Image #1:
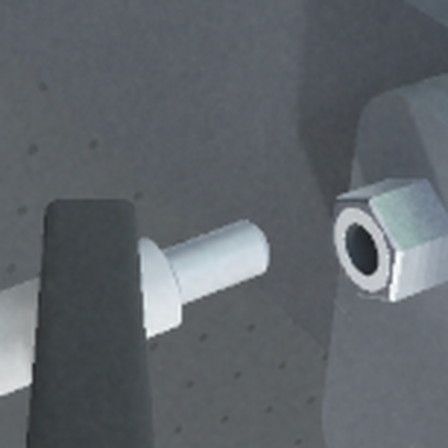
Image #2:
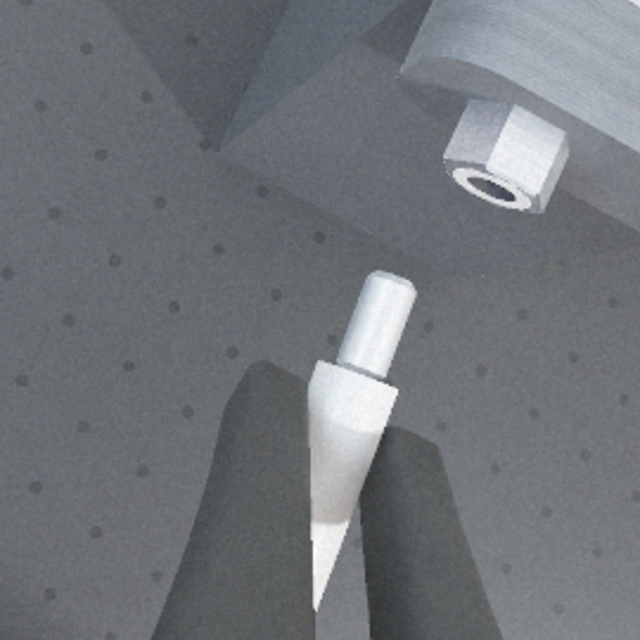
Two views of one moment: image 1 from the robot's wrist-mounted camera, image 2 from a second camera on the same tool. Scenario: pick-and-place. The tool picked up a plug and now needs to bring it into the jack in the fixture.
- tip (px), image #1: (259, 243)
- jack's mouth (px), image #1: (361, 249)
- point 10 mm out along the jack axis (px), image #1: (282, 278)
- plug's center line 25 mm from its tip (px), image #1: (26, 333)
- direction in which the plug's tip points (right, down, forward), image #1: [0.90, -0.33, 0.29]
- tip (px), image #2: (394, 277)
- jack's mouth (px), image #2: (491, 189)
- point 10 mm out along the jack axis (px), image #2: (453, 272)
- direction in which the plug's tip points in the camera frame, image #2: [0.35, -0.94, 0.03]
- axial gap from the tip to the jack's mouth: 13 mm
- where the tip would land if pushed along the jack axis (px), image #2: (446, 164)
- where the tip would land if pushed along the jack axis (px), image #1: (368, 205)
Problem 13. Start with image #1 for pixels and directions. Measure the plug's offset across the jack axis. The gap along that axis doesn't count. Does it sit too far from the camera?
No.
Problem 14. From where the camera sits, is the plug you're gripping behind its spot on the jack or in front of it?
In front
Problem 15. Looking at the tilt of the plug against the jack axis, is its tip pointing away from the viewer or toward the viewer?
toward
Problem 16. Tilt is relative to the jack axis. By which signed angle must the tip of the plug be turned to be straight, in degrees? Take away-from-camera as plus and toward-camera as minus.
+6°
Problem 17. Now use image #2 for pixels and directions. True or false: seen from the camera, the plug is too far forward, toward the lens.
True
